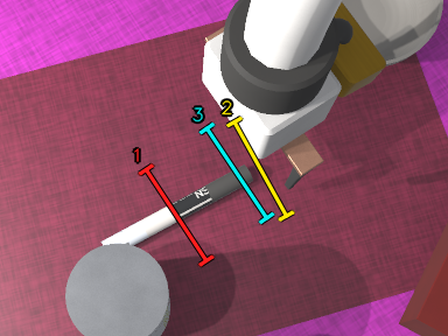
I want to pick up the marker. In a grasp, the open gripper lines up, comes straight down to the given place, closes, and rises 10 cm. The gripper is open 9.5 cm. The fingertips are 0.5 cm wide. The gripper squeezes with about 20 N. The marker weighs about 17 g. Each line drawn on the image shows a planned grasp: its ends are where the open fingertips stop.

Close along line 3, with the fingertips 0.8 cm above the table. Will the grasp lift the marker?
Yes.
